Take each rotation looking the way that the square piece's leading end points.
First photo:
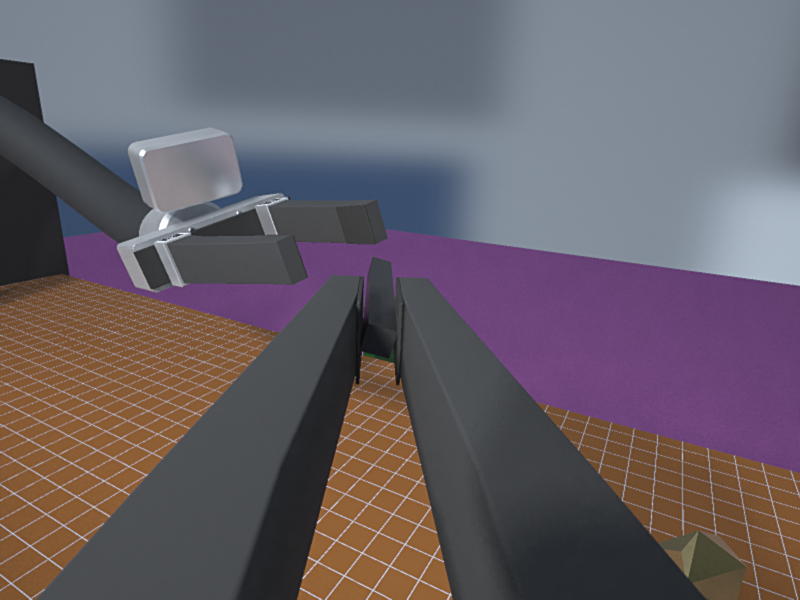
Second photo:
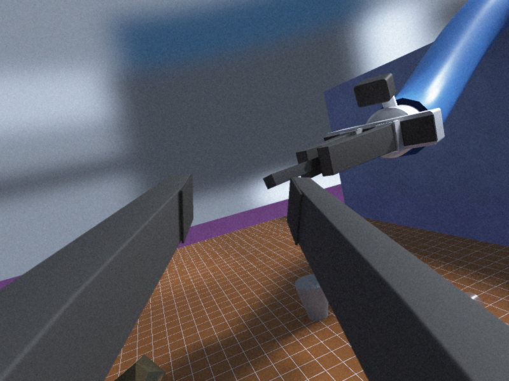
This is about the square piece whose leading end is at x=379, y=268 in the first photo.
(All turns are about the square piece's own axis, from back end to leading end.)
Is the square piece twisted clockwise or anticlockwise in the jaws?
clockwise
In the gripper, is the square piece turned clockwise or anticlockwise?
clockwise
